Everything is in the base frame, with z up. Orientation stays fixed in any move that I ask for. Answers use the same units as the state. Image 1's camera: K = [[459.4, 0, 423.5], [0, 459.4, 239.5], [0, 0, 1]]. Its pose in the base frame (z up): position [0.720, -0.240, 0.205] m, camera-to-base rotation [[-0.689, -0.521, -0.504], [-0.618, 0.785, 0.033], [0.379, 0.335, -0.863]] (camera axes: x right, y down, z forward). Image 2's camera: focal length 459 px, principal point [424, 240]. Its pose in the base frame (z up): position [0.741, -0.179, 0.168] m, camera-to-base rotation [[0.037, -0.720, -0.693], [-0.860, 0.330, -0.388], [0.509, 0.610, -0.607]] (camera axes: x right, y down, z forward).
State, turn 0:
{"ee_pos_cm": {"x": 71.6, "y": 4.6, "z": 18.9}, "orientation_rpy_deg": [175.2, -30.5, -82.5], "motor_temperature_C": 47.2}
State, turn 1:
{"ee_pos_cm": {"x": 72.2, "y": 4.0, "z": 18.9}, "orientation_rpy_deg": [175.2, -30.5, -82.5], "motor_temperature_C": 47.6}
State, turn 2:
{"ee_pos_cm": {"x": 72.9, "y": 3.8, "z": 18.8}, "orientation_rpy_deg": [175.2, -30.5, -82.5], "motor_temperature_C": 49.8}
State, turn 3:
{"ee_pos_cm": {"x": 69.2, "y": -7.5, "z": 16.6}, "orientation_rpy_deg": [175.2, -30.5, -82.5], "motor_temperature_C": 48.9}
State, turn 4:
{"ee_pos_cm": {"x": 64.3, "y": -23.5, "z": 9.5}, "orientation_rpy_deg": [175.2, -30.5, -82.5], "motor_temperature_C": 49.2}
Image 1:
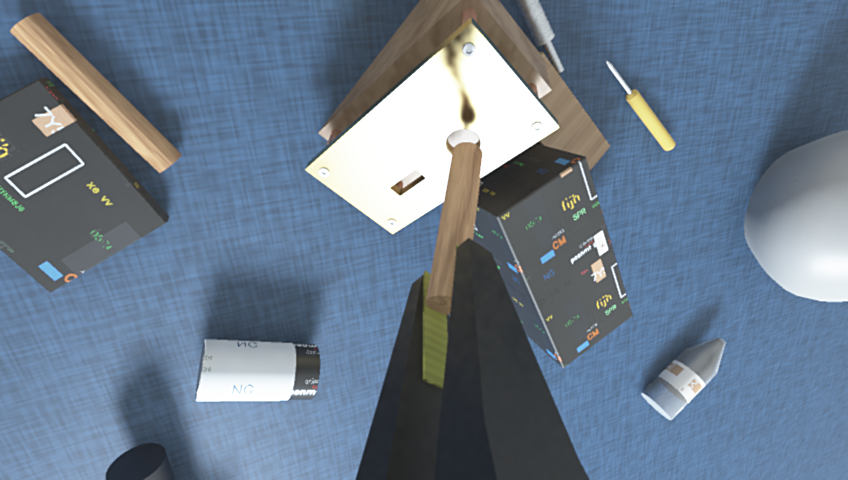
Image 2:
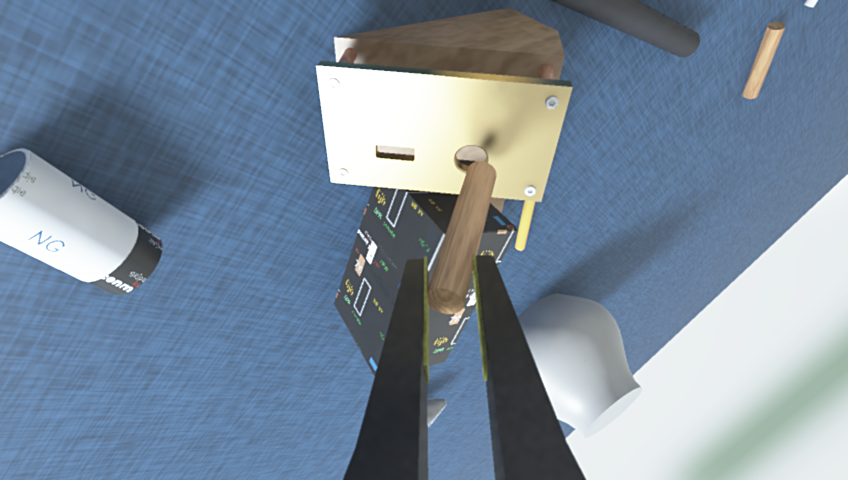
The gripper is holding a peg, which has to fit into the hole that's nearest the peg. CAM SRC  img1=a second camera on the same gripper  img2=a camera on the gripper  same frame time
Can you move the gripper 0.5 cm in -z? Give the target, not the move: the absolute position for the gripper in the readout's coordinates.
{"x": 64.3, "y": -23.5, "z": 9.0}
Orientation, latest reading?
[175.2, -30.5, -82.5]
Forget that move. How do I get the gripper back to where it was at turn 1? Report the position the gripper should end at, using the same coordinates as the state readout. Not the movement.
{"x": 72.2, "y": 4.0, "z": 18.9}
